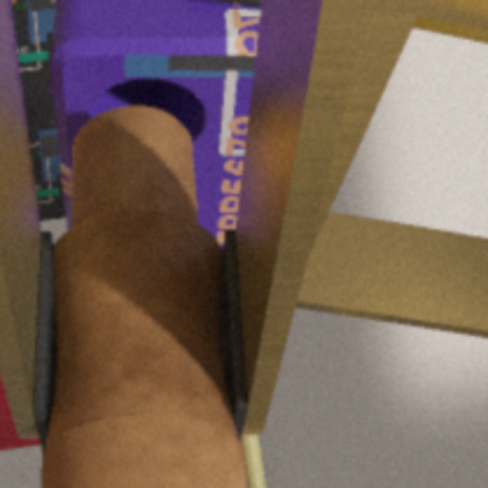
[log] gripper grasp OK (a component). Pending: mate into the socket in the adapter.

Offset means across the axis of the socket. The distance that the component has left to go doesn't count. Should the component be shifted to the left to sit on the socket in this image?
No

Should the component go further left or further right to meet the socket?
right

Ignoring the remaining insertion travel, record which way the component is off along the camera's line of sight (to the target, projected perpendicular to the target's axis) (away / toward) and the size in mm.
Toward, 4 mm

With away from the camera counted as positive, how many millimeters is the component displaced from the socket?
-4 mm

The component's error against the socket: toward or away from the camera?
Toward
